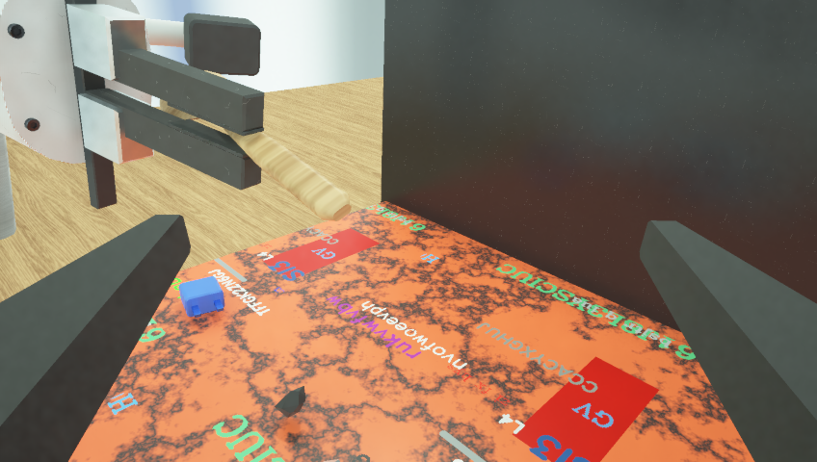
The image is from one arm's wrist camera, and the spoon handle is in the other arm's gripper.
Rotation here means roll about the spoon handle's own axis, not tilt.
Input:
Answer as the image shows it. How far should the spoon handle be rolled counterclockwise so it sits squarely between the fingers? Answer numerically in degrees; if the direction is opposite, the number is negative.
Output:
-31

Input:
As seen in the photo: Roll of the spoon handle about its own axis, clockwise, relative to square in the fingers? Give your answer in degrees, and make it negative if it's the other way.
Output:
-31

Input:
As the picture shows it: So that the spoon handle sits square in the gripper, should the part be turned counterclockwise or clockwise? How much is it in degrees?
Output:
31° clockwise

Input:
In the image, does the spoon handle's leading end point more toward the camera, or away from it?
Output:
toward
